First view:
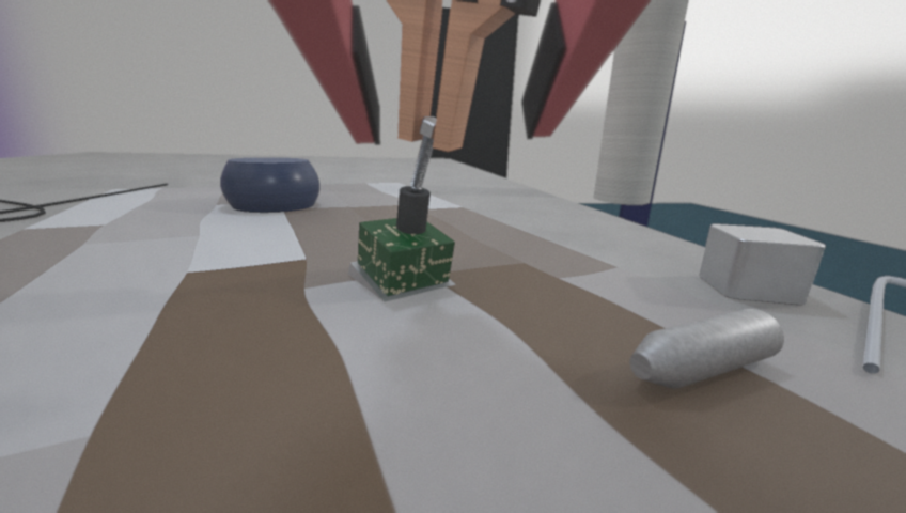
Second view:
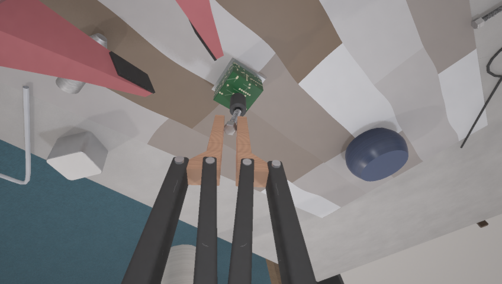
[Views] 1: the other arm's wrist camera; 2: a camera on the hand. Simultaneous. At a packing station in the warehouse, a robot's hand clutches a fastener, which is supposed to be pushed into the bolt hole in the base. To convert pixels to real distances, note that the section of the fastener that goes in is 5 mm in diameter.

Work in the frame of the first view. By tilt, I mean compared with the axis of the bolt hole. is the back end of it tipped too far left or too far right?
right

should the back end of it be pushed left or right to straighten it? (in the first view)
left

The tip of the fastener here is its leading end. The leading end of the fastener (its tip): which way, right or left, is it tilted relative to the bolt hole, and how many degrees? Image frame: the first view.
Left, 8°

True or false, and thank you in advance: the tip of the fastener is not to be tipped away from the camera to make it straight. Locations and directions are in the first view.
True
